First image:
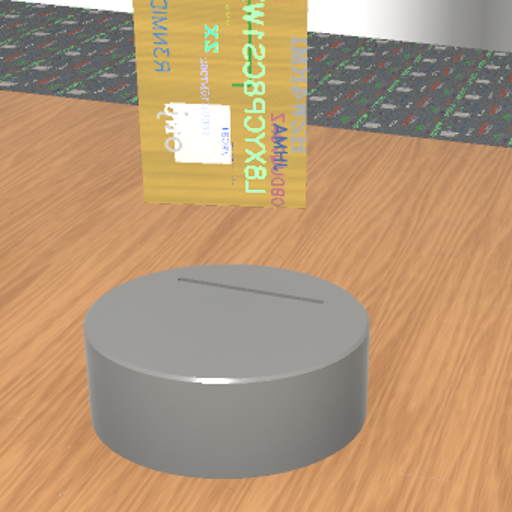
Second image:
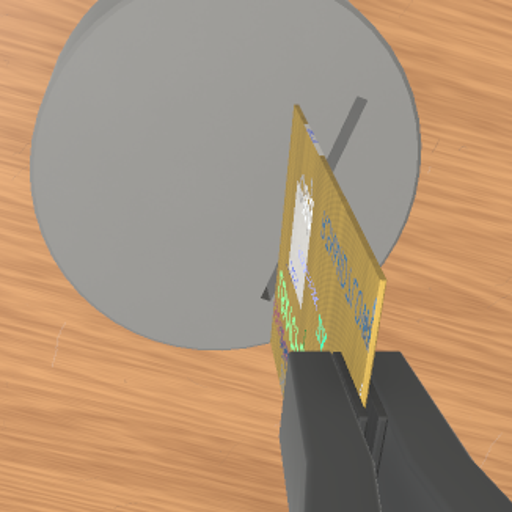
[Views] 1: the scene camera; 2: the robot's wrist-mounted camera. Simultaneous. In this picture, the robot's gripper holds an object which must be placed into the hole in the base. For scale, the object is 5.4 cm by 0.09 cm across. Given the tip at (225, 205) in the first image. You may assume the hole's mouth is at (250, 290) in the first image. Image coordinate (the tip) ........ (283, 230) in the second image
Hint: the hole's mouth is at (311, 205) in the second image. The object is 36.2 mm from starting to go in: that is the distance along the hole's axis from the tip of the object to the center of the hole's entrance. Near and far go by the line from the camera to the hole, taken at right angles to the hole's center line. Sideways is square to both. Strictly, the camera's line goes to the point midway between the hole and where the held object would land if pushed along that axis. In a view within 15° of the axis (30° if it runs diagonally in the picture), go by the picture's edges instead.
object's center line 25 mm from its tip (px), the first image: (223, 132)
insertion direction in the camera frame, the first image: [-0.07, 0.88, 0.48]
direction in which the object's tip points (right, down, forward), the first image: [-0.07, 0.88, 0.48]
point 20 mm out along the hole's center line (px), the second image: (323, 234)
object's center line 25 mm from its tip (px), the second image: (298, 278)
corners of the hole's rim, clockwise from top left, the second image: (357, 96), (368, 100), (270, 301), (260, 298)
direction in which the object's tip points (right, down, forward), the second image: [0.03, -0.54, 0.84]
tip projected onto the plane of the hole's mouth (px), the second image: (266, 176)
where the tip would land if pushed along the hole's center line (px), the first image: (228, 303)

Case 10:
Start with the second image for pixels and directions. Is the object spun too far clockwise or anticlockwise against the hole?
anticlockwise

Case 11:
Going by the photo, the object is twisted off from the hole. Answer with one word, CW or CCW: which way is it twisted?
CCW

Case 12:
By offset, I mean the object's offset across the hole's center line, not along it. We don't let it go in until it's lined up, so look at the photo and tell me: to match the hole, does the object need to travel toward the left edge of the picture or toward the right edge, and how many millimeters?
Toward the right edge, 8 mm

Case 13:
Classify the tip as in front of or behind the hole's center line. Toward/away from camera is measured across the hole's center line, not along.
in front

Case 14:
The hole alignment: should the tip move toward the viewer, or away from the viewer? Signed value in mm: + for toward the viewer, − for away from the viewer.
-11

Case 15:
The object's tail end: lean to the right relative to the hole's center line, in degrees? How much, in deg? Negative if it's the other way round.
0

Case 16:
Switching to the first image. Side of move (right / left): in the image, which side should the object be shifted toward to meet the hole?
Right

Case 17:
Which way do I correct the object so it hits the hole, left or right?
right
